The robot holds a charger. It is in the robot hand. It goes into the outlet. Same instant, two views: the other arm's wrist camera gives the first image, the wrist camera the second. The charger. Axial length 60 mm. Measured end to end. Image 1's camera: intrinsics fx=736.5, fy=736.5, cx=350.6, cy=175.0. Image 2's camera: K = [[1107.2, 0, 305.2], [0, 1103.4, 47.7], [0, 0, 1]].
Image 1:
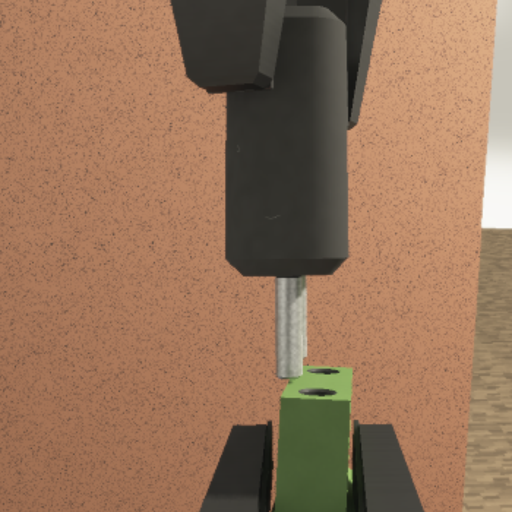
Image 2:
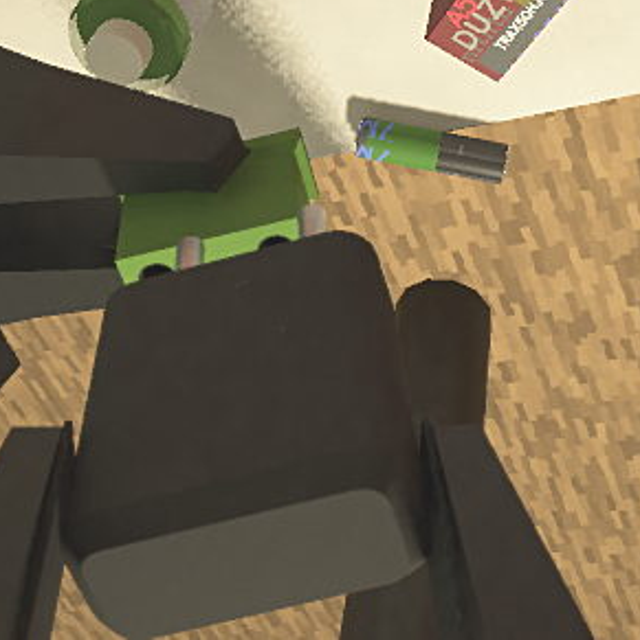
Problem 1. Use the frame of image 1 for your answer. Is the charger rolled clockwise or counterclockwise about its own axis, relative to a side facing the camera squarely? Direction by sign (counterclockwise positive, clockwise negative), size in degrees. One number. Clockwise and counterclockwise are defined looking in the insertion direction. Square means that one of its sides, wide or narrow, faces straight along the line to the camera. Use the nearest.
-3

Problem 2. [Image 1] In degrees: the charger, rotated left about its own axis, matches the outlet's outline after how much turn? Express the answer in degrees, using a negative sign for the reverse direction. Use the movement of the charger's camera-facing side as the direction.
2

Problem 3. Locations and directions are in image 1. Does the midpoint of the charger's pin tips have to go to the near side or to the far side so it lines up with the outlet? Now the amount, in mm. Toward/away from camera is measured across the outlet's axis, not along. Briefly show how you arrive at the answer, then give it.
Image 1: tip at (292, 367), outlet at (320, 380)
Image 2: tip at (250, 230), outlet at (216, 264)
Let g be the gap along the axis, d the offset away from image 1's camera, and s the offset to the right in image 1
s ≈ -4.9 mm
In image 1 it looks 2.0 mm out along the axis: 0.98 g + 0.18 d = 2.0
In image 2 it looks 5.1 mm across the axis (right is positive): 0.94 d + 0.35 s = 5.1
Solving: g = 0.7 mm, d = 7.2 mm
=> near side, 7.2 mm

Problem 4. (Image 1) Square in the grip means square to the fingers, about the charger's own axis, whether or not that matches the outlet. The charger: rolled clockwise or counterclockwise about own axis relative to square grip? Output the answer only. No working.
counterclockwise

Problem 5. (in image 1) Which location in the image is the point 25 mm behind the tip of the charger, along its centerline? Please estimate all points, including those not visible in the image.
(291, 224)

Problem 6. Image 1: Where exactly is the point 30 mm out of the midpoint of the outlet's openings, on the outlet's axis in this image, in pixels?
(329, 199)

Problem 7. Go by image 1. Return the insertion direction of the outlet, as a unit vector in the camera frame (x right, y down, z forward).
[-0.04, 0.99, -0.10]

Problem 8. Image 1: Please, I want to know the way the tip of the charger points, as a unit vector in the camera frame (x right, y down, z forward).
[0.01, 1.00, -0.09]

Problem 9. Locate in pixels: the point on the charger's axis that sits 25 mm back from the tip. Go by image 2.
(249, 341)

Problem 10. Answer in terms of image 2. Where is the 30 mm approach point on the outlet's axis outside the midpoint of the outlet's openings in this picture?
(214, 413)

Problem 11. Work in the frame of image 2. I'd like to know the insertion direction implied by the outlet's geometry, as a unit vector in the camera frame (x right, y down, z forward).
[-0.06, -0.48, 0.88]

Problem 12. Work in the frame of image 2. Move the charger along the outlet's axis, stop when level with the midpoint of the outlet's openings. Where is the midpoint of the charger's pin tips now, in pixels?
(250, 227)

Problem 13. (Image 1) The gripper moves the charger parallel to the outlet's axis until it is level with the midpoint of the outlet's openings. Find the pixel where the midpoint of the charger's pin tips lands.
(292, 372)

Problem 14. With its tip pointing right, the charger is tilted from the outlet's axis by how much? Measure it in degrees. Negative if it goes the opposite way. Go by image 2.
1
